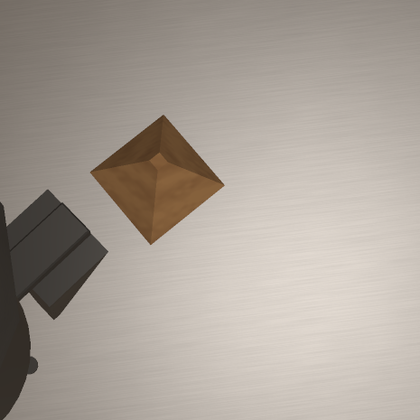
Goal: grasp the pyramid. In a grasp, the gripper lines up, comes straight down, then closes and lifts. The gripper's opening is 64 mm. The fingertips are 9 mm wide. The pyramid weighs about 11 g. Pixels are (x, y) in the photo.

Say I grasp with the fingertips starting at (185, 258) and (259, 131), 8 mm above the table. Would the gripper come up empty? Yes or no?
Yes
